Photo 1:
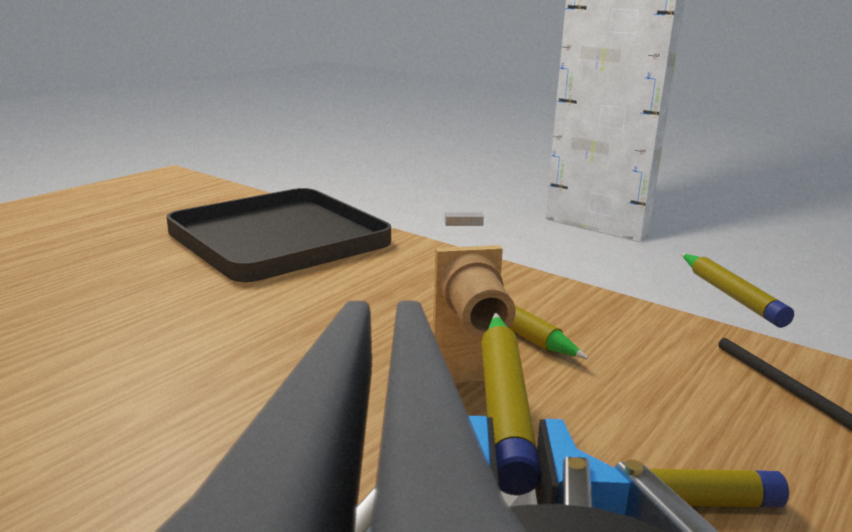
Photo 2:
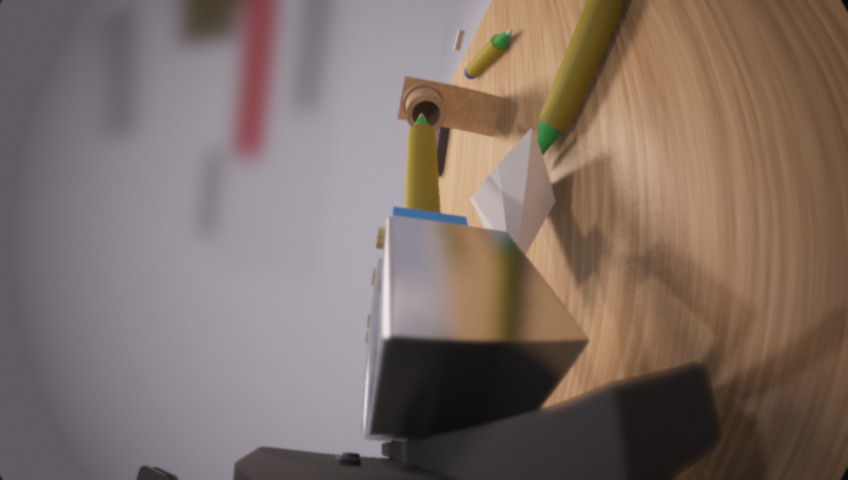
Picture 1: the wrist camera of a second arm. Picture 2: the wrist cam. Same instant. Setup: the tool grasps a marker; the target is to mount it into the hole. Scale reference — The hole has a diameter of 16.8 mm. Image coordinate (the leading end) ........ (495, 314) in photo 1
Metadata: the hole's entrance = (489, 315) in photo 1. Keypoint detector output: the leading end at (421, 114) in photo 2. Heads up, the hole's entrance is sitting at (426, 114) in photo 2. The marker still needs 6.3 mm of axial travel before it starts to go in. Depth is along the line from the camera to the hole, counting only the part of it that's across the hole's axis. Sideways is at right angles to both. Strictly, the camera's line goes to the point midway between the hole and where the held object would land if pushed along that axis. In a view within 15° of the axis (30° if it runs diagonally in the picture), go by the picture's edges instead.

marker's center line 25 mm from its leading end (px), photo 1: (499, 343)
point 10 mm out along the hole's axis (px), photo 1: (495, 325)
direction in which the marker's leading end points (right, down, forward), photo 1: [0.03, -0.38, 0.92]
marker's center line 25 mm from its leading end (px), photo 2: (421, 136)
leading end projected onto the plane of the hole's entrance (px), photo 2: (421, 111)
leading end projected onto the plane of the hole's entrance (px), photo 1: (491, 308)

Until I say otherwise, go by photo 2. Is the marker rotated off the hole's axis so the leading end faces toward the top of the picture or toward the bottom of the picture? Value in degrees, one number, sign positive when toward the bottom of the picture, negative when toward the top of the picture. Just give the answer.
-12.2

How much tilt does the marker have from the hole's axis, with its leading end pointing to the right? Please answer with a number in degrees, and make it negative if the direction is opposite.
+2.5

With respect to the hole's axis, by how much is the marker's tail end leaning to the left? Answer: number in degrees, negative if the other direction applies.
+2.5

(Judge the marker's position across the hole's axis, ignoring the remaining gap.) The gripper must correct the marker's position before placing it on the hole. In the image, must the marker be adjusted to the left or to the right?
To the right

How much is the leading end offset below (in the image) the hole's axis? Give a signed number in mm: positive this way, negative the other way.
-1.6

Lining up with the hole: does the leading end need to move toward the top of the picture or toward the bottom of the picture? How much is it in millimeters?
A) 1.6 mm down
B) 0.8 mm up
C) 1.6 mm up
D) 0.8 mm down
A

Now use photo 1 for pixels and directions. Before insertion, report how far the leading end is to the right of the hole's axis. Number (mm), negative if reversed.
+2.5

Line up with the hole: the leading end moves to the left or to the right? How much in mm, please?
2.5 mm left
